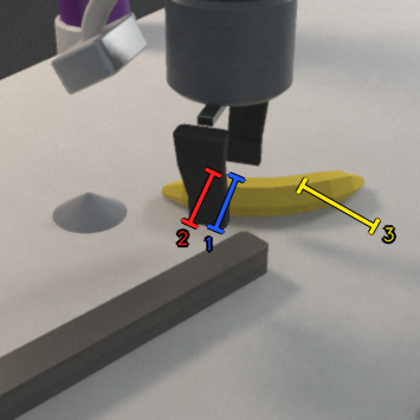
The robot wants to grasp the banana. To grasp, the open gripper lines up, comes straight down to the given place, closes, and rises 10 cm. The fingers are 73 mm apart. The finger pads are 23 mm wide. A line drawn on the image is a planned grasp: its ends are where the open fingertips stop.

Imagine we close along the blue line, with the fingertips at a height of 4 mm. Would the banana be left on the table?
No.
